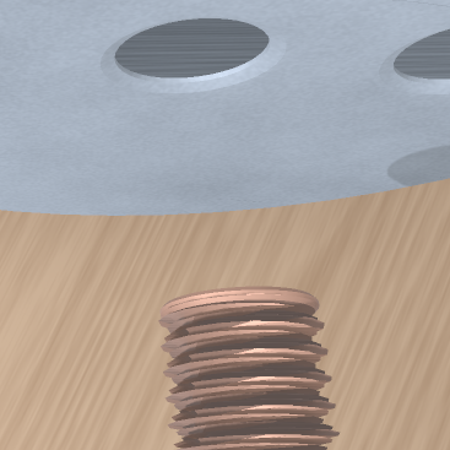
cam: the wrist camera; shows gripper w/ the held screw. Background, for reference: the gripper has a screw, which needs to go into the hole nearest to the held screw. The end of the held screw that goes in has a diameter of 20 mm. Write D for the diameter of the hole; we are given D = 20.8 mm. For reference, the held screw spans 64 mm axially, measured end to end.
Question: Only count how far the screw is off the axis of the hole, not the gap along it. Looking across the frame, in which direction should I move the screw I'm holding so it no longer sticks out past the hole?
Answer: To the left.
